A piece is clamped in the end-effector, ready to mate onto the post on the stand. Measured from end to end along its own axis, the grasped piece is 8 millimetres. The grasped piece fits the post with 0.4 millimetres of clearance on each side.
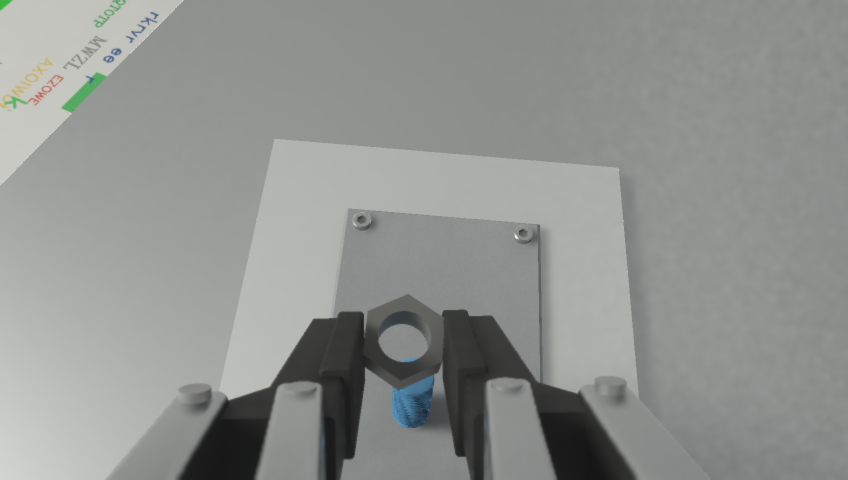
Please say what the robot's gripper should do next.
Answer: Swing the piece's upper end 2° left and 8° to the far side, pivoting on its bottom. Shift the piece 3.2 mm right and 2.6 mm to the far side. Then push it straight on.
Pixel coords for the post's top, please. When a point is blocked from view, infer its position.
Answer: (414, 376)
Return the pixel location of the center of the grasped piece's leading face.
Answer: (402, 348)
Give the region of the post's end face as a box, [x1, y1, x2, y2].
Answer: [393, 357, 434, 395]
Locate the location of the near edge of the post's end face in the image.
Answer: (412, 395)
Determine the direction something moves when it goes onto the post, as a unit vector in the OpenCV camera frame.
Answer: [-0.05, 0.54, 0.84]
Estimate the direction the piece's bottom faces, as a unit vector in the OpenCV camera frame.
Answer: [-0.08, 0.41, 0.91]
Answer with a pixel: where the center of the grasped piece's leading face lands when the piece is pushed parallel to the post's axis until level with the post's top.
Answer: (399, 385)
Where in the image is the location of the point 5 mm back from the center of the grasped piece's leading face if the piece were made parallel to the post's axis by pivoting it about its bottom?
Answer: (403, 338)
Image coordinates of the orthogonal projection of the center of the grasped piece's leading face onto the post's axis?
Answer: (418, 338)
